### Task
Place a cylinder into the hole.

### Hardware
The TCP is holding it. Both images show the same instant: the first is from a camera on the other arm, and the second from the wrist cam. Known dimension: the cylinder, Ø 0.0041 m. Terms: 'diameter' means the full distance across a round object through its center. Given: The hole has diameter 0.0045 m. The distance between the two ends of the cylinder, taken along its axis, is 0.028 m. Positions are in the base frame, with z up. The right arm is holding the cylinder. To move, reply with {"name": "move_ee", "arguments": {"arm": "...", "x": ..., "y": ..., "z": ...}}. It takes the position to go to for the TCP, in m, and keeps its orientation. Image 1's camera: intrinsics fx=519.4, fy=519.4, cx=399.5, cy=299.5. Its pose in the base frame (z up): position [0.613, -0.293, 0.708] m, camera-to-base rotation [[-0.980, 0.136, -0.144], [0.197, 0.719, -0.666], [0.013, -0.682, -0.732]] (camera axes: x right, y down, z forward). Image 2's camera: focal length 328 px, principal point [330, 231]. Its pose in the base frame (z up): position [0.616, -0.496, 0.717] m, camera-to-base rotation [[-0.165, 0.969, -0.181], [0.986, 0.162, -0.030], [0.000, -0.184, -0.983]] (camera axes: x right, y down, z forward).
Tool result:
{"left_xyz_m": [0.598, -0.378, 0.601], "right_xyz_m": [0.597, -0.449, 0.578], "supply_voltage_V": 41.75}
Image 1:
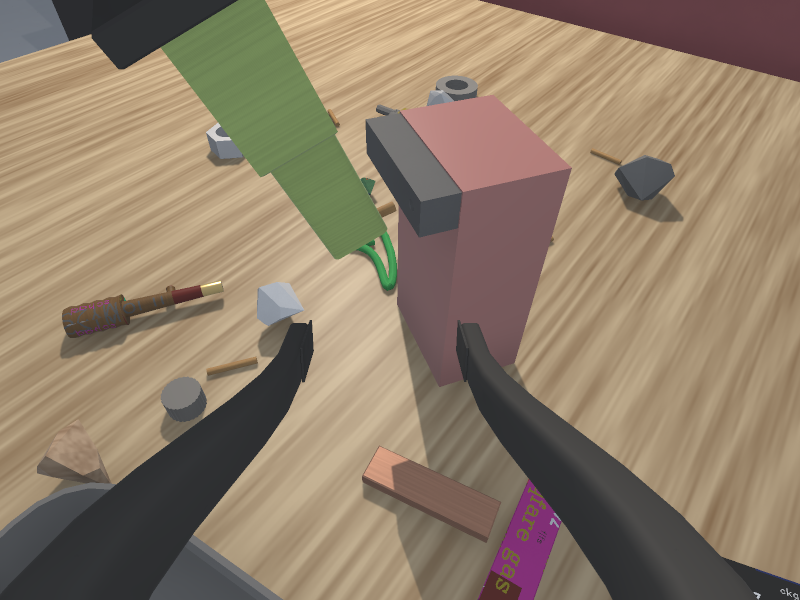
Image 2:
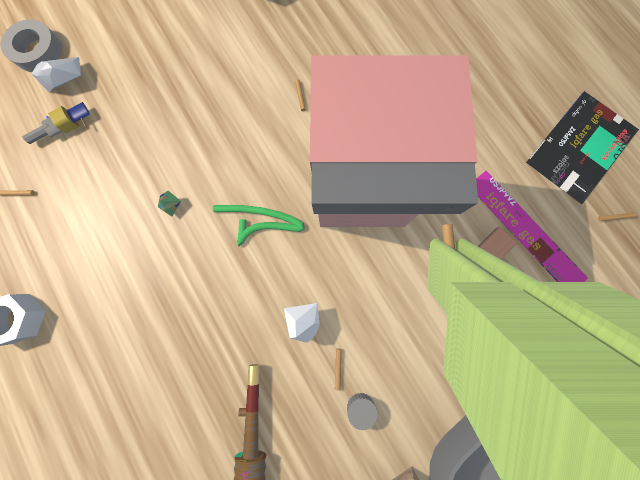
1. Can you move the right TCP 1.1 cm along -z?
{"name": "move_ee", "arguments": {"arm": "right", "x": 0.597, "y": -0.449, "z": 0.567}}

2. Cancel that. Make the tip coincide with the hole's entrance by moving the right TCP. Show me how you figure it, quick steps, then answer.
Now at [0.597, -0.449, 0.578]
Move by [-0.007, 0.000, 0.000]
x: 0.597 - 0.007 = 0.590
y: -0.449 + 0.000 = -0.449
z: 0.578 + 0.000 = 0.578
=> {"name": "move_ee", "arguments": {"arm": "right", "x": 0.590, "y": -0.449, "z": 0.578}}
